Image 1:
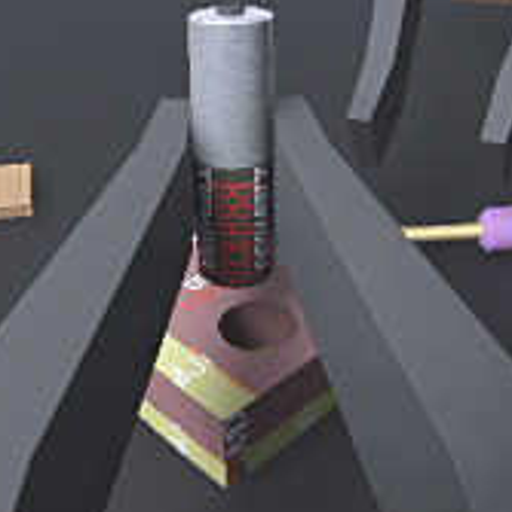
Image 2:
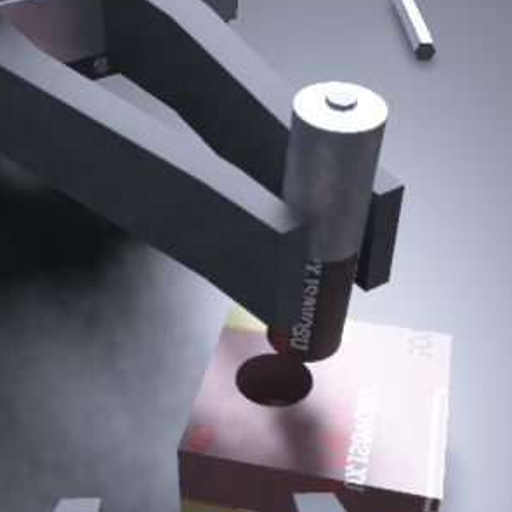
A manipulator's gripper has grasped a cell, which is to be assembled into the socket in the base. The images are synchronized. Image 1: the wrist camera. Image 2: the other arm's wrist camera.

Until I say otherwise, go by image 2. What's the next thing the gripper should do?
Tilt the cell's top 3 degrees left and 4 degrees to the far side, pivoting on its tip. Shift the cell 5.3 mm left. Then push it straight in.
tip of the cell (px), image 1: (236, 269)
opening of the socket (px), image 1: (258, 325)
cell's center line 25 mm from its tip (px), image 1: (233, 151)
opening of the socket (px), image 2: (274, 379)
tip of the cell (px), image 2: (303, 336)
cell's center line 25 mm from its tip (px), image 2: (320, 233)
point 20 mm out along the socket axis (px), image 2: (277, 300)
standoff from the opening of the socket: 11.8 mm
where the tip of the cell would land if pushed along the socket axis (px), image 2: (300, 381)
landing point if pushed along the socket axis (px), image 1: (237, 314)
